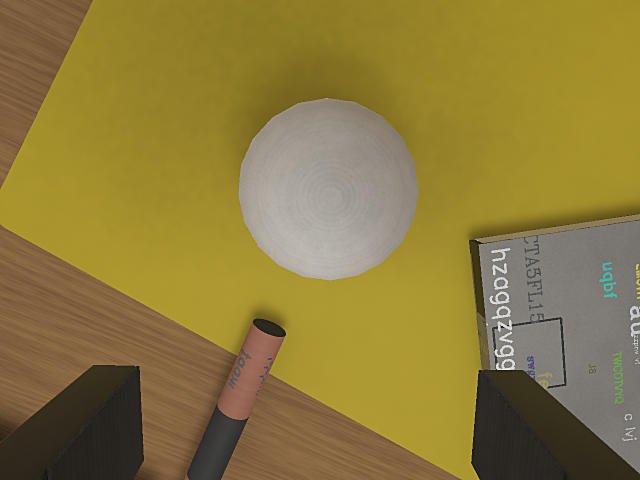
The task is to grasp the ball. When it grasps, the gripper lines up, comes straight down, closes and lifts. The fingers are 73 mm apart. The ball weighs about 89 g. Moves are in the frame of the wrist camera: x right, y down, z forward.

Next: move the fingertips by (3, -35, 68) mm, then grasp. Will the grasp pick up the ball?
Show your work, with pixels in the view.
Open fingertips: (221, 249) and (420, 252)
Their height above the table: 39 mm
Way in: clear.
The fingers overlap it by 25 mm from their tips.
Width at the pads: 59 mm
Once gripped, the pads press on it about 30° from head-on.
Weight: about 89 g
Center of mass: (328, 191), 21 mm horizontally from the middle of where it's gripped
The pads can hold that.
Answer: Yes.
